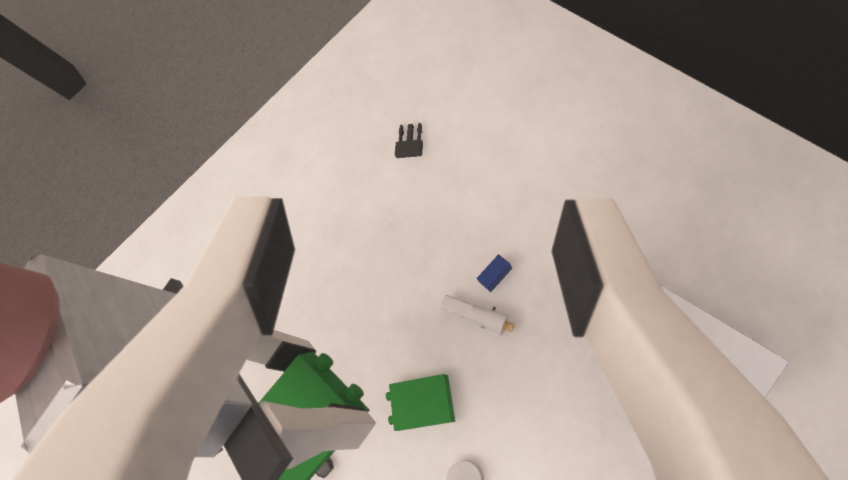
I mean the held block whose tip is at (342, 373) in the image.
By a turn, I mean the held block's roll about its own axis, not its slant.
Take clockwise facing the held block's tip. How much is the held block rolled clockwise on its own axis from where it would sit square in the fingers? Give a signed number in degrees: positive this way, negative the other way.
-24
